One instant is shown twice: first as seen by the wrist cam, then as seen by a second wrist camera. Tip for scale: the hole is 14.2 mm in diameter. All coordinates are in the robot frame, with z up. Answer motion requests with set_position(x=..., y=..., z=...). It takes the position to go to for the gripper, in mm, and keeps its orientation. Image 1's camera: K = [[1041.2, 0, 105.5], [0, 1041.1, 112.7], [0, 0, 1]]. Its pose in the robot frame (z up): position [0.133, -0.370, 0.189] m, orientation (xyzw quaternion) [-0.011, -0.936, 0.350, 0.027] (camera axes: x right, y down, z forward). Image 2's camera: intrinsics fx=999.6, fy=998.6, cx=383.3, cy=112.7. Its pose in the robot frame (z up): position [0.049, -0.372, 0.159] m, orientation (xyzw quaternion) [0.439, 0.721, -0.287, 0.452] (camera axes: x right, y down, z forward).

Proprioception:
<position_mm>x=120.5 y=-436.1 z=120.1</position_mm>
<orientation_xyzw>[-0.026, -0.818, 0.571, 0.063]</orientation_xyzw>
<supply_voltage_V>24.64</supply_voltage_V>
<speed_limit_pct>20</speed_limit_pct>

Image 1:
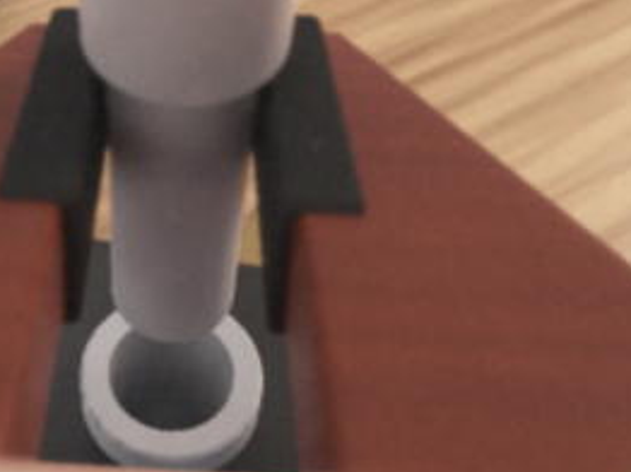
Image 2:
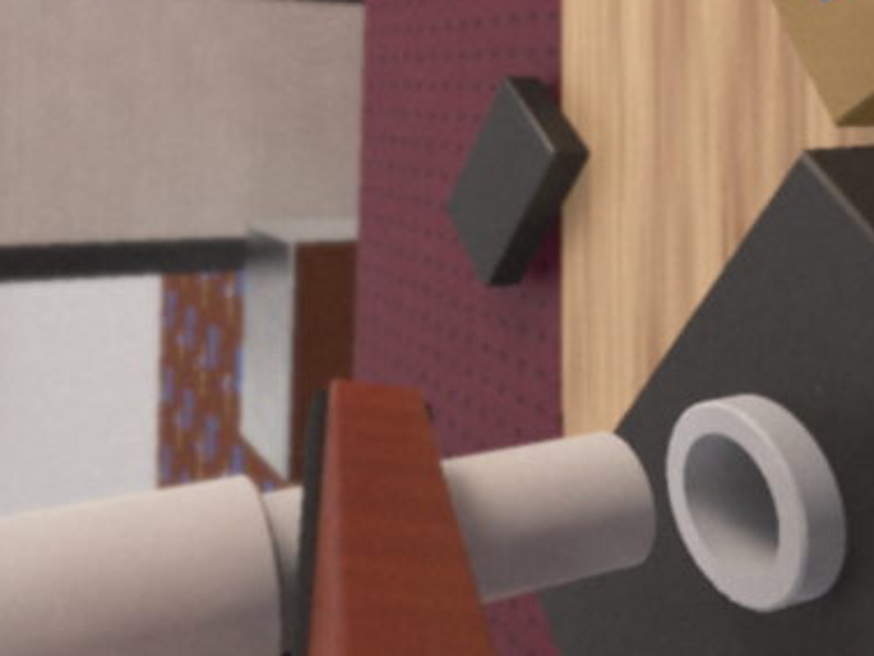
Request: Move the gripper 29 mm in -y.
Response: set_position(x=120.5, y=-465.1, z=120.1)

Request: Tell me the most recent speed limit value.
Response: 20%
